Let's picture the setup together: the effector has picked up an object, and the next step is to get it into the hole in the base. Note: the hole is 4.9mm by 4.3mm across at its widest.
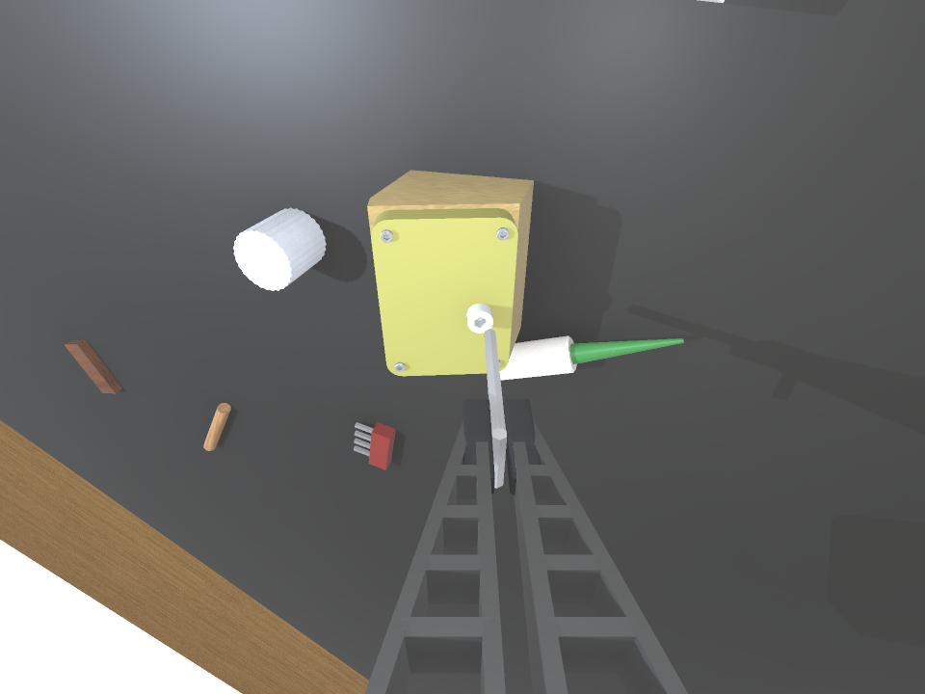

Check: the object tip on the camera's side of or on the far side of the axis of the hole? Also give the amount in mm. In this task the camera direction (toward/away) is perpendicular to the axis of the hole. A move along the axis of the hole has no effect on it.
0.1 mm to the camera's side
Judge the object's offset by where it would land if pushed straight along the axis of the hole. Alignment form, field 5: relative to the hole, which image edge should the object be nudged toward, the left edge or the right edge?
Left edge
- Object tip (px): [489, 333]
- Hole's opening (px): [480, 323]
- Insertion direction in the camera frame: [-0.05, -0.58, 0.81]
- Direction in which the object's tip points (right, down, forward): [0.00, -0.58, 0.81]
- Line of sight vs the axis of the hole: 33.2°
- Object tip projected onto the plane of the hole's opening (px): [487, 322]
